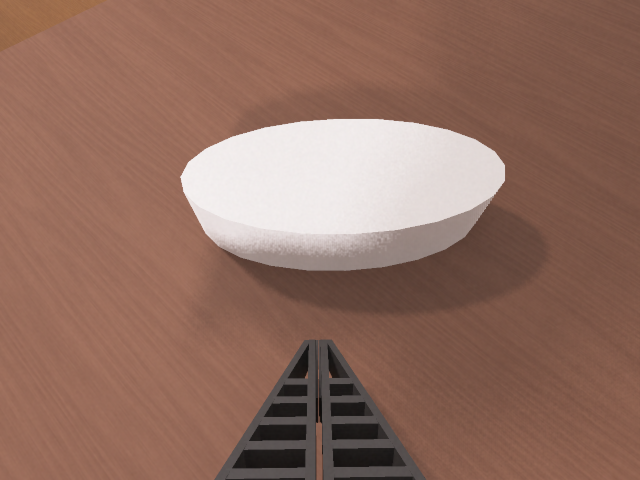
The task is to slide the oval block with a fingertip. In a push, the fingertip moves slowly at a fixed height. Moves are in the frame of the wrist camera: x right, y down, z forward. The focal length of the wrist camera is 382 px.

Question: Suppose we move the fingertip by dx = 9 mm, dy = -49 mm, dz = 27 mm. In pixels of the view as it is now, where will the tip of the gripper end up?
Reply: [340, 213]

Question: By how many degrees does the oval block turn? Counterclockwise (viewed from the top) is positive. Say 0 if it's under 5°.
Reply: 0

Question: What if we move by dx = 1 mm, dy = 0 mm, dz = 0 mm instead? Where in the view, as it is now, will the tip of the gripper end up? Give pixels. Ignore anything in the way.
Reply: [320, 351]

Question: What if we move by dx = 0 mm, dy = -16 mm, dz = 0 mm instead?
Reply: [318, 303]
